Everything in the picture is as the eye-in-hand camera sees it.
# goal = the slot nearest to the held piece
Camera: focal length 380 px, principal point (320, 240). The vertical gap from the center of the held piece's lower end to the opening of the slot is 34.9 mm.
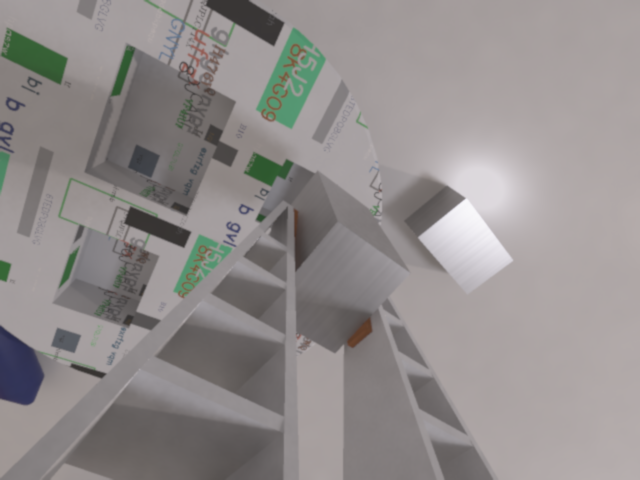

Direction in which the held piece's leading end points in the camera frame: [-0.10, -0.41, 0.91]
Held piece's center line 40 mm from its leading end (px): (332, 279)
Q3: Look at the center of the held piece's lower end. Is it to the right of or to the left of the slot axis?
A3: Right
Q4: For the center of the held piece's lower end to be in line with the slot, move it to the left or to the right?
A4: Left
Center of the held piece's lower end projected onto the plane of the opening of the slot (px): (310, 192)
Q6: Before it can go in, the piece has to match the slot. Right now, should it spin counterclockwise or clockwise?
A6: counterclockwise
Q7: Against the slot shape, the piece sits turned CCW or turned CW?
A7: CW
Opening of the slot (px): (295, 203)
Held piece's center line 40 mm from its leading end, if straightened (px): (332, 279)
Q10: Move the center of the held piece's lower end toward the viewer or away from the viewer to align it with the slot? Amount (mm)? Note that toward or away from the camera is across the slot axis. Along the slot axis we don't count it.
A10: Away, 3.5 mm
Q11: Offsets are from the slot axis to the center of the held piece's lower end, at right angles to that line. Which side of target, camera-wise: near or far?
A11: Near.
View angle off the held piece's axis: 22 deg
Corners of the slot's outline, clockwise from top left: (286, 158), (337, 184), (304, 243), (254, 221)
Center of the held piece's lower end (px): (317, 222)
